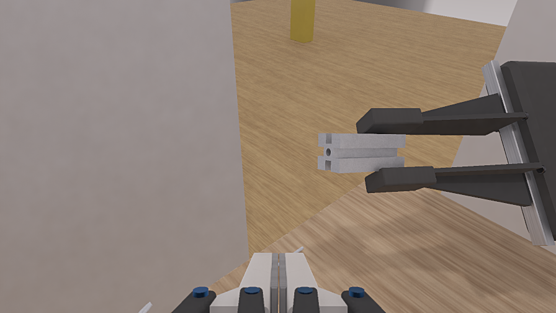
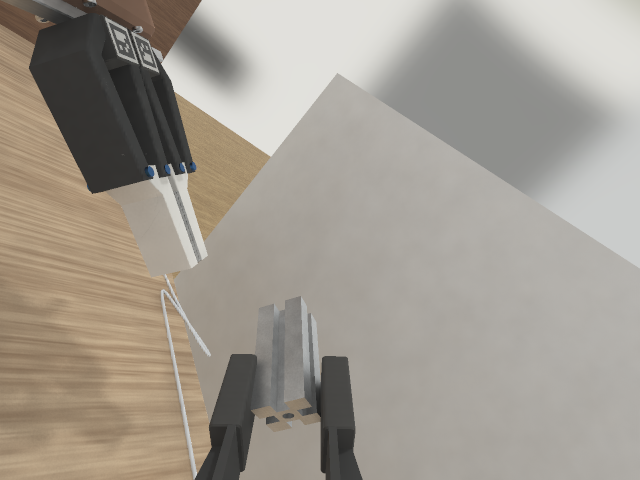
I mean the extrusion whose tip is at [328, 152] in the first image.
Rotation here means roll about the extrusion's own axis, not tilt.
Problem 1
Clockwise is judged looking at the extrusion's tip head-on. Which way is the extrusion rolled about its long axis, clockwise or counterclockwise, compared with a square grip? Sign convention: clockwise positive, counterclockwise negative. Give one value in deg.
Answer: 21
